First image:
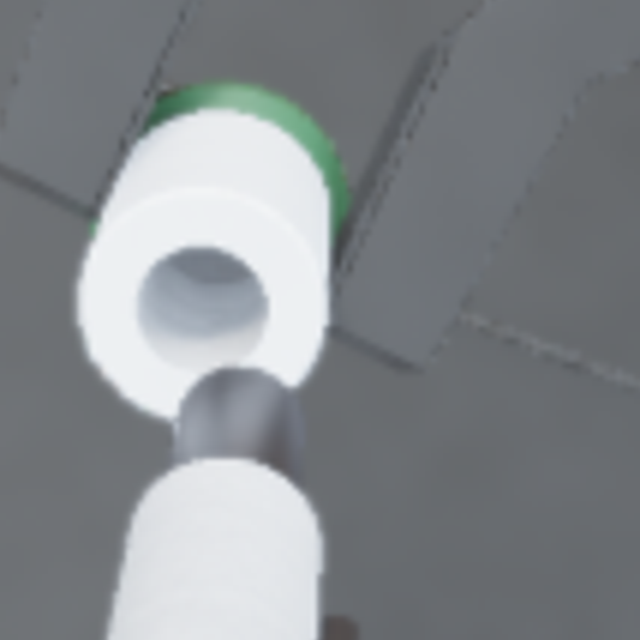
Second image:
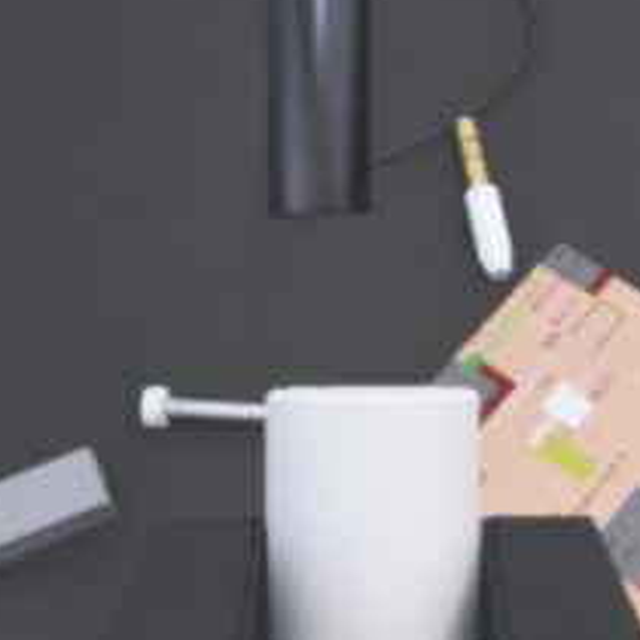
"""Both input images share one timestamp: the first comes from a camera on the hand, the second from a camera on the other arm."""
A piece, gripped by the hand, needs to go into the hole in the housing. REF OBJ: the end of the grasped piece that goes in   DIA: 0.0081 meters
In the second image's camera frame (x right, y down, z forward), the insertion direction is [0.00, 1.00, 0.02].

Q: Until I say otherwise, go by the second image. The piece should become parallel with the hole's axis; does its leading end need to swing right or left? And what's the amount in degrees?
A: 0°
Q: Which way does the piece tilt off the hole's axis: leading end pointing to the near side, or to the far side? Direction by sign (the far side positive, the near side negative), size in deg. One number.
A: 0
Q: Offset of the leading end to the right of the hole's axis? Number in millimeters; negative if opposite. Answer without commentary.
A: -4.1
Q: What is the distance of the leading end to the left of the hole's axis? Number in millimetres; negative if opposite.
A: 4.1
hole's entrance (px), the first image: [201, 309]
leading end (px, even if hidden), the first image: [240, 422]
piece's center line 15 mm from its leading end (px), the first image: [228, 519]
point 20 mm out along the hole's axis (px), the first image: [181, 418]
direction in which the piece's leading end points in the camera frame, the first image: [0.08, -0.40, 0.91]
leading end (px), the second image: [320, 217]
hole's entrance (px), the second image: [372, 390]
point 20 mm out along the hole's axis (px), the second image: [371, 136]
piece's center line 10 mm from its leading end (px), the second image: [319, 91]
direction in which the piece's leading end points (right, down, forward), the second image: [0.00, 1.00, 0.02]
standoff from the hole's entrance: 13.7 mm
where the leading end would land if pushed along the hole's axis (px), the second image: [321, 390]
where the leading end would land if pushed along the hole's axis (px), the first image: [249, 348]
